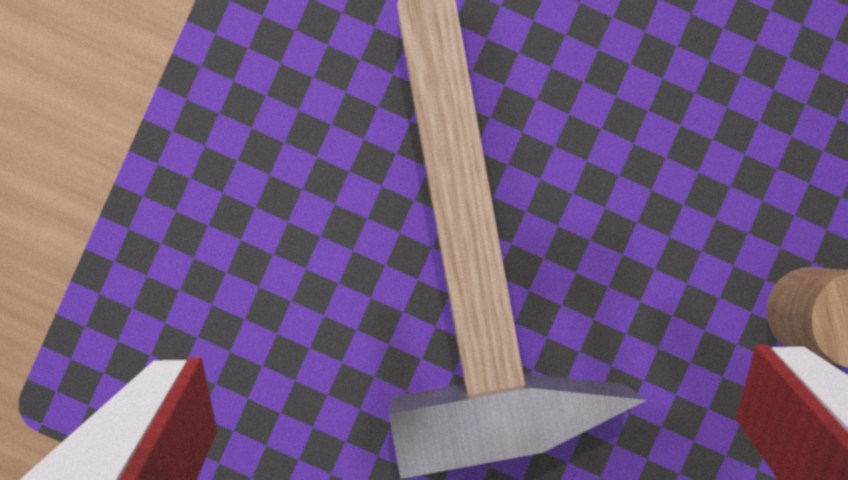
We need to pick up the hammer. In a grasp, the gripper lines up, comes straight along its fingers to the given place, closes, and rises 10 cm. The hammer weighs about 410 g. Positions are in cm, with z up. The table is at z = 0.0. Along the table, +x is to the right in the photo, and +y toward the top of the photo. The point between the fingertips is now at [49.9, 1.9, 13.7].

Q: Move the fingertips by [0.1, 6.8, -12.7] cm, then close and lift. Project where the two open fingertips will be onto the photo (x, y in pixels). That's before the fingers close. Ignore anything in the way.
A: [325, 142] and [575, 138]

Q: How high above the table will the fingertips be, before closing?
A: 1.0 cm

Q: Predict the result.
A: It swings in the fingers, since they grip too far from its center of mass.

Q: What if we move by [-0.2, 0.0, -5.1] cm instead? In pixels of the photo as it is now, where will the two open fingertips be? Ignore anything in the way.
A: [268, 344] and [633, 337]

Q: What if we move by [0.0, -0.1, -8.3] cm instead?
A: [299, 331] and [606, 324]
